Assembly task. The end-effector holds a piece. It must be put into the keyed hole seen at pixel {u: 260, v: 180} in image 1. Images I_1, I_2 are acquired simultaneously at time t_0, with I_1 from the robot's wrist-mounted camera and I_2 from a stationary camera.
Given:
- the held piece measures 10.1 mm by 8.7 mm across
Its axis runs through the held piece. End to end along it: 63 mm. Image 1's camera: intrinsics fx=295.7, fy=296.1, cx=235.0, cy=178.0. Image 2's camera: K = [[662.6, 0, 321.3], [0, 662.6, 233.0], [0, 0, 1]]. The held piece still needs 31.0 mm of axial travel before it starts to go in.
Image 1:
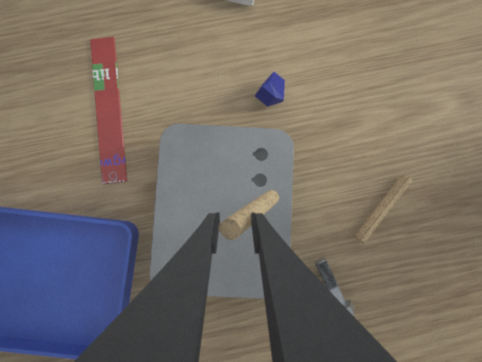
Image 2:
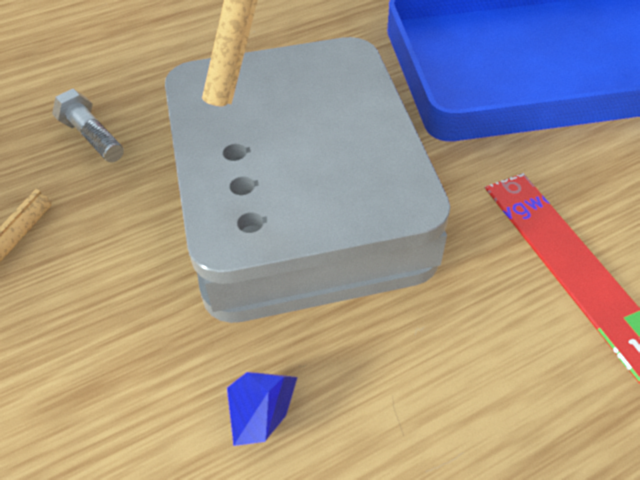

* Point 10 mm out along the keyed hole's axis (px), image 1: (261, 178)
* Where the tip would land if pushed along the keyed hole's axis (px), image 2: (226, 163)
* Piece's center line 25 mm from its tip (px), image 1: (259, 207)
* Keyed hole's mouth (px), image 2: (242, 185)
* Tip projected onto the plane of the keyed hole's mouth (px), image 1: (265, 198)
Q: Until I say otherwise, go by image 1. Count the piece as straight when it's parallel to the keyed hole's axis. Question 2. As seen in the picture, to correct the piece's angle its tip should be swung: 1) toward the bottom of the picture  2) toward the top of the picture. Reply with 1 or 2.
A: 1
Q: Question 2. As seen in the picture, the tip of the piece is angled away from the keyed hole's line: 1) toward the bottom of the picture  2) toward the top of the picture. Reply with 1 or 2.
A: 2
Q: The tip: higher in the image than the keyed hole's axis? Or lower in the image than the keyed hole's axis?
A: Lower
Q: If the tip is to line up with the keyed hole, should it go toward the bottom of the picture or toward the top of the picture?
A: Up
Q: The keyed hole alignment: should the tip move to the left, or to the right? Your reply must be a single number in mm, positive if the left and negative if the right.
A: 3.5
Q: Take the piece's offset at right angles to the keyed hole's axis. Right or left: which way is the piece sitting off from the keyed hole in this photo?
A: right
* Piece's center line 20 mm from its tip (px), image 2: (227, 45)
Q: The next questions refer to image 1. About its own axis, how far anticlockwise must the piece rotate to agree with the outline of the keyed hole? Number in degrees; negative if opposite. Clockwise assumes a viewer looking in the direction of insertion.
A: -3
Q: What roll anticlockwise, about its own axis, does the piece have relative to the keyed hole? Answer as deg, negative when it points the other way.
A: 3
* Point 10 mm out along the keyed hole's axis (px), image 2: (239, 166)
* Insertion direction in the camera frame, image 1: [-0.02, 0.09, 1.00]
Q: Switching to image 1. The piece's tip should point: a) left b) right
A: a
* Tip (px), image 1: (271, 197)
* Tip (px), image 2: (214, 100)
